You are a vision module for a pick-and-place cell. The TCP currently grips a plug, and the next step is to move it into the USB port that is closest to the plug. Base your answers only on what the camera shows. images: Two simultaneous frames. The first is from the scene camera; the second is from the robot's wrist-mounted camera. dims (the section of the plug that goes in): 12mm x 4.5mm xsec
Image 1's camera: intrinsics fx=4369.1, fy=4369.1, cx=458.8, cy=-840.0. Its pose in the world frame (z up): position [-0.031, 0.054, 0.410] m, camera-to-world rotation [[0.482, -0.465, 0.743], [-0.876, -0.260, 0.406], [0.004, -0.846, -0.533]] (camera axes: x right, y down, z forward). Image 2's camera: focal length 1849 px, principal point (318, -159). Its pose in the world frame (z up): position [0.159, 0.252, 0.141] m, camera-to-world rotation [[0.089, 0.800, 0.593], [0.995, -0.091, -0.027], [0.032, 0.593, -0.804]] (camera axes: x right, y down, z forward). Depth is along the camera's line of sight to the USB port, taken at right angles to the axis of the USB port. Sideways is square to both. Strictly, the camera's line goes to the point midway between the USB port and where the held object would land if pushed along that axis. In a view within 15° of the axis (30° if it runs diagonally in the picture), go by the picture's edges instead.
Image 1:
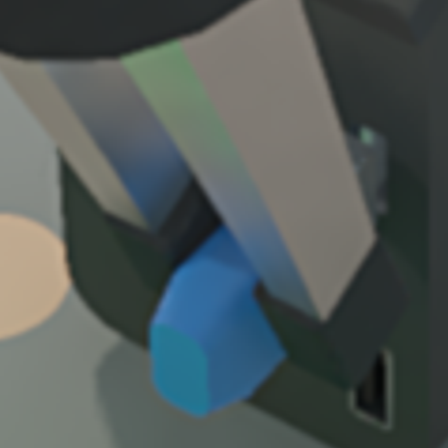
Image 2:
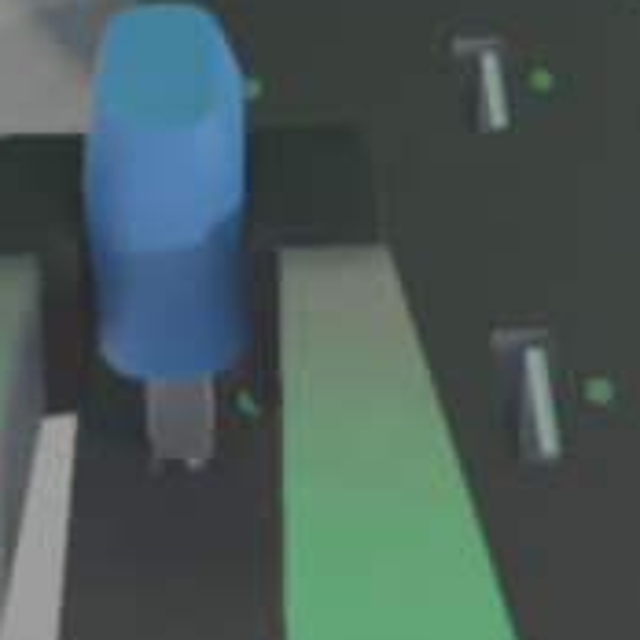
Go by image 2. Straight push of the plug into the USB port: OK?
Yes. It's lined up and straight, so guide it straight in.
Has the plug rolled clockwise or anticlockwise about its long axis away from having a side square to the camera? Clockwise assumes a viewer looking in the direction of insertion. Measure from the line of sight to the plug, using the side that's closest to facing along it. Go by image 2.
Clockwise
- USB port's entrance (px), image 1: (368, 168)
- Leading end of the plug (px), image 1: (361, 176)
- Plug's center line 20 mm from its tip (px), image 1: (256, 287)
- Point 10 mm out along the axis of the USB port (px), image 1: (317, 223)
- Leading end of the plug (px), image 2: (184, 393)
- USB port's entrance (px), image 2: (185, 405)
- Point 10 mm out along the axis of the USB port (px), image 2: (178, 320)
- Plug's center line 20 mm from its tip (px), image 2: (170, 213)
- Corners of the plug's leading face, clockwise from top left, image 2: (157, 330), (214, 329), (212, 459), (151, 461)
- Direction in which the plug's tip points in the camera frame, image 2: [0.01, 0.80, 0.59]
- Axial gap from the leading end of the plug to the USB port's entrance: 1.5 mm
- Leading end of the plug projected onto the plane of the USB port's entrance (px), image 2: (185, 405)
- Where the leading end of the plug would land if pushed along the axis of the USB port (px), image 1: (368, 168)
